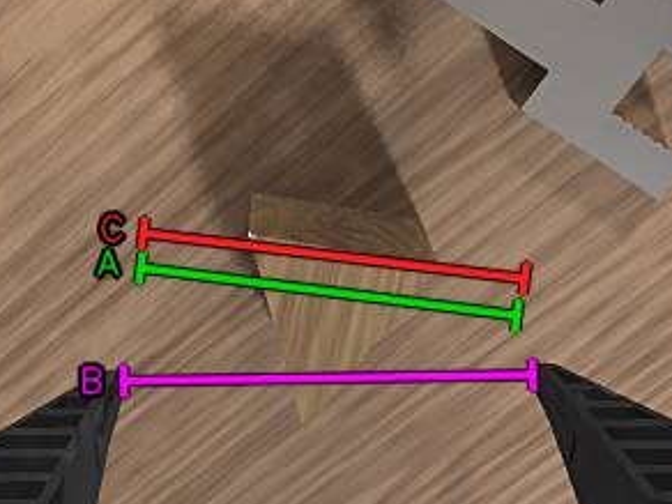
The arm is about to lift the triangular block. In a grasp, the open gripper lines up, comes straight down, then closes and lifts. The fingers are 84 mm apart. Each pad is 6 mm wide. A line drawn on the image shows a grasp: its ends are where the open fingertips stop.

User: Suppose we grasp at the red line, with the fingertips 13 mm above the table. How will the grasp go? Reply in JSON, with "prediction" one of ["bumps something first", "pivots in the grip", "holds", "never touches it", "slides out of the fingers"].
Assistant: {"prediction": "holds"}
